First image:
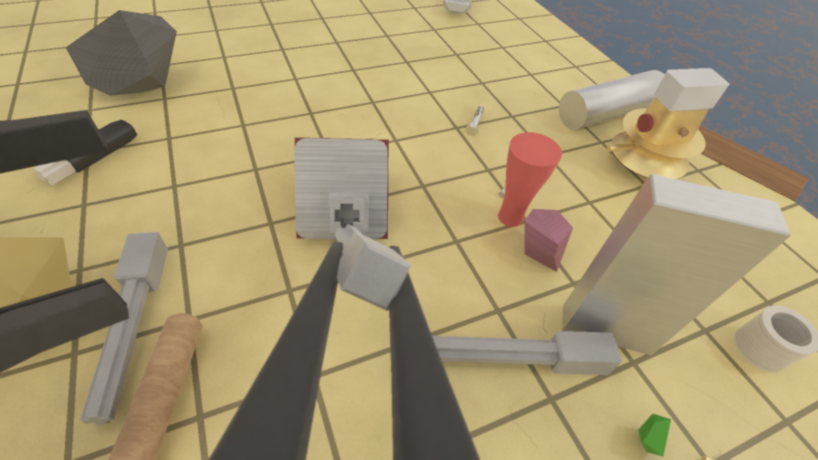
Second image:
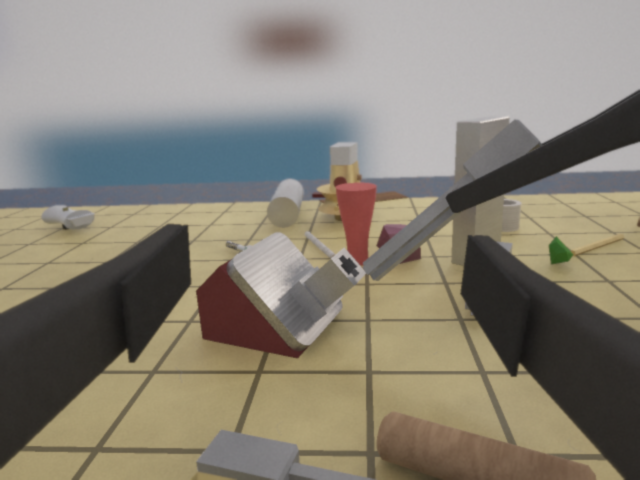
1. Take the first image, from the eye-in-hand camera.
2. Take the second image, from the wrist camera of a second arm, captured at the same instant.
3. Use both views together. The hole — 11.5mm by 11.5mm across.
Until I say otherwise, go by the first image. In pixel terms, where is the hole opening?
(346, 215)
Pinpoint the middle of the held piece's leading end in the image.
(346, 235)
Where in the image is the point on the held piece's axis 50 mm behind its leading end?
(359, 253)
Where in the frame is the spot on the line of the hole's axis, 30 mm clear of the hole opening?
(342, 223)
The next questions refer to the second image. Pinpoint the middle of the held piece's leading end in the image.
(369, 272)
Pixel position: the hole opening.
(349, 266)
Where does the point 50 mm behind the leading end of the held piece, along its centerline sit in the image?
(454, 201)
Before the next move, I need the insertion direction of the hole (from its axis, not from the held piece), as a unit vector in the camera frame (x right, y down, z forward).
[-0.64, 0.58, 0.50]
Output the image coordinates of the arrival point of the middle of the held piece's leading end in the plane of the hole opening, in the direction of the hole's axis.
(361, 279)
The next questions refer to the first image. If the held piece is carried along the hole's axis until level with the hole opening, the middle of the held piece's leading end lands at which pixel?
(347, 233)
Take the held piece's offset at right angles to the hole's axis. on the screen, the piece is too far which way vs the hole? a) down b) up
a
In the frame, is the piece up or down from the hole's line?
It's down from the line in the frame.
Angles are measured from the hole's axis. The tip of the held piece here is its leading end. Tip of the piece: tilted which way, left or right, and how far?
8° to the left
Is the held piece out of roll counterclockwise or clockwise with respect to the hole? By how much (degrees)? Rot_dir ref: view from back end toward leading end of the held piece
Clockwise, 27°
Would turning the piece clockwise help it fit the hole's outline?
No.
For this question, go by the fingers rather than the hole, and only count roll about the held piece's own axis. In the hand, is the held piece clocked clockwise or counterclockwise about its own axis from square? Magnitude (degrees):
Clockwise, 23°
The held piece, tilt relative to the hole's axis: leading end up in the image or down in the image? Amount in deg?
0°
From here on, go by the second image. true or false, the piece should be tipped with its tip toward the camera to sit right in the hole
false
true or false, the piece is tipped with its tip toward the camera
true
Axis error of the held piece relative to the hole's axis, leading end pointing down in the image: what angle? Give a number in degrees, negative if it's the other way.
1
